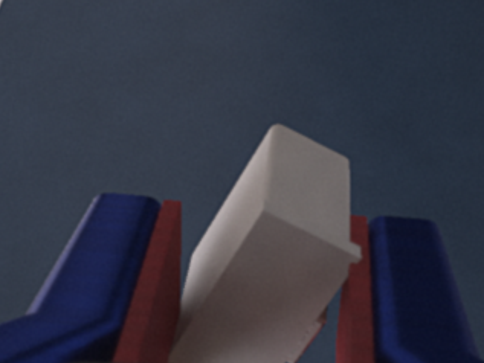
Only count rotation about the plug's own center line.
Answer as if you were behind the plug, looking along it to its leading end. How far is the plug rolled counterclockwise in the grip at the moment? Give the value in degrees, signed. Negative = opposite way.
-25.4
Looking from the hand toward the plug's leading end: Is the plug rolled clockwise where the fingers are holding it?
yes
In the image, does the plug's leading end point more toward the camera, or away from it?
away
